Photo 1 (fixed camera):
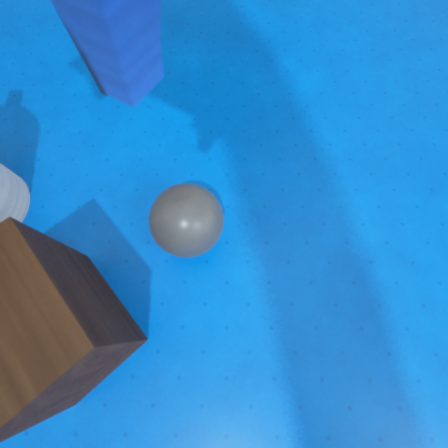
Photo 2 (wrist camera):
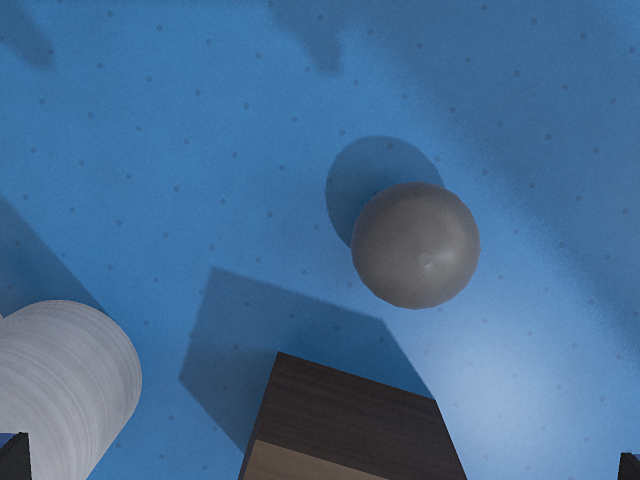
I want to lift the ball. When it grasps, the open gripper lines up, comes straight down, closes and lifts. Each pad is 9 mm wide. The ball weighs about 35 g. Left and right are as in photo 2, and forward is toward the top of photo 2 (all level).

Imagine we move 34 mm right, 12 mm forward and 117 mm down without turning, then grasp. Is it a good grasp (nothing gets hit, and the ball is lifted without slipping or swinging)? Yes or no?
Yes

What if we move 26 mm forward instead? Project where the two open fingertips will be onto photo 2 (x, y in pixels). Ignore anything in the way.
[16, 306] and [632, 325]
